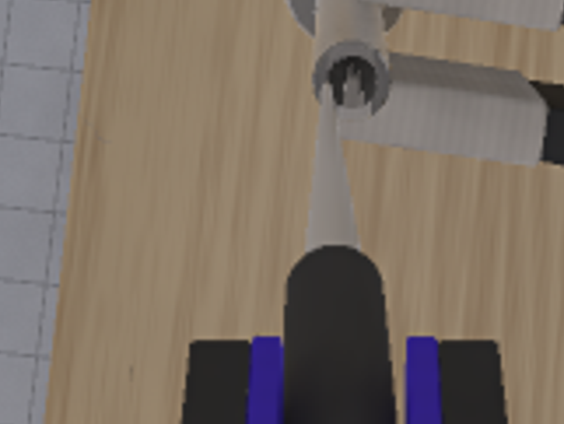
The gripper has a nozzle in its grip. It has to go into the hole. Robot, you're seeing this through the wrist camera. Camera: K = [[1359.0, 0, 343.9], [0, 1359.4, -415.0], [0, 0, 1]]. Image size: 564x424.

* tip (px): (326, 86)
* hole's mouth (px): (352, 81)
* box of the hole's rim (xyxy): [326, 55, 377, 108]
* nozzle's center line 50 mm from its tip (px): (335, 320)
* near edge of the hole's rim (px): (351, 55)
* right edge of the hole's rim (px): (377, 81)
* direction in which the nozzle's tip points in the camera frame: [-0.03, -0.04, 1.00]
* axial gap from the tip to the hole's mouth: 2.3 mm
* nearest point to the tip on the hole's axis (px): (352, 87)
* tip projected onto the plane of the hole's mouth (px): (326, 81)
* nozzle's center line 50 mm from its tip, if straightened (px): (323, 246)
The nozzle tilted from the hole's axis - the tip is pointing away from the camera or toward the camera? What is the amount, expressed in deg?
toward, 7 degrees
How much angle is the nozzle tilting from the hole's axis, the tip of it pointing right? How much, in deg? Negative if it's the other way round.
-1
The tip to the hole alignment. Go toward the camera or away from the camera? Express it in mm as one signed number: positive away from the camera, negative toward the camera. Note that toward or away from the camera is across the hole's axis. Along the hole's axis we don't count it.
+0.1
